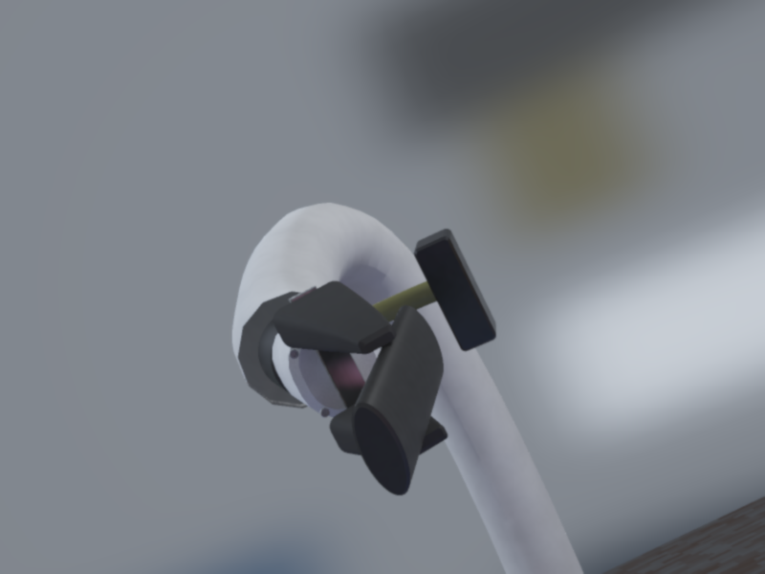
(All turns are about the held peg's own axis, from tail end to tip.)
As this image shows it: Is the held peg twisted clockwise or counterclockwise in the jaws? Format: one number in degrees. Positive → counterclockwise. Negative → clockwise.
-6.6
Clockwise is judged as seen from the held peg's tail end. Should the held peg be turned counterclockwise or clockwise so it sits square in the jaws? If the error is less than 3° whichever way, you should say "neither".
Clockwise
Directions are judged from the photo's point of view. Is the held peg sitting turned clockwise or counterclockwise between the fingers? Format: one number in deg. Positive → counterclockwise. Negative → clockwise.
-6.6
